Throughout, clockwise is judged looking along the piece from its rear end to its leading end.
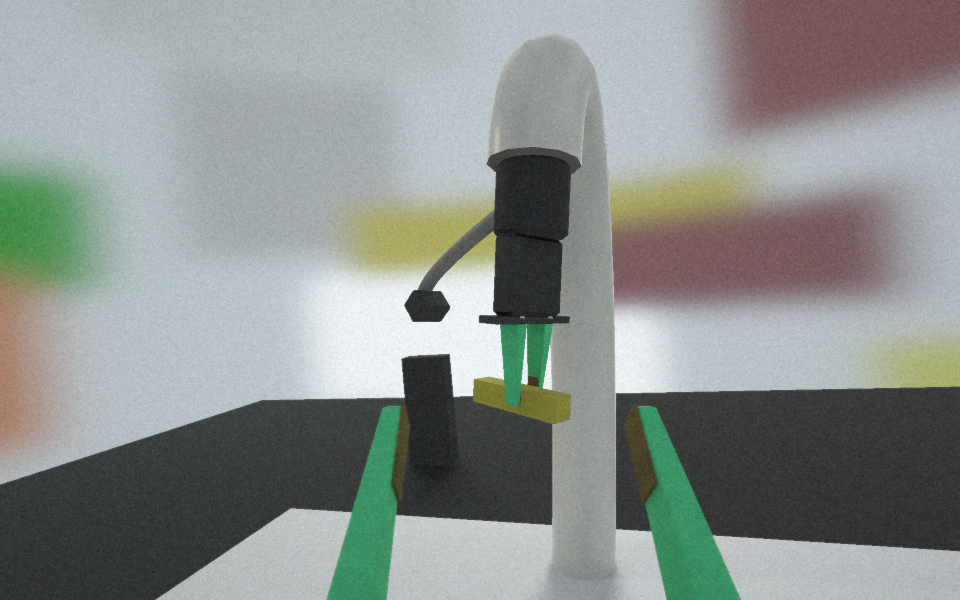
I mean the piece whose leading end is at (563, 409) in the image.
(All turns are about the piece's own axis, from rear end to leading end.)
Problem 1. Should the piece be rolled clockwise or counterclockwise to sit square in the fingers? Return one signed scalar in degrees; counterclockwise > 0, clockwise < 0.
+1.3
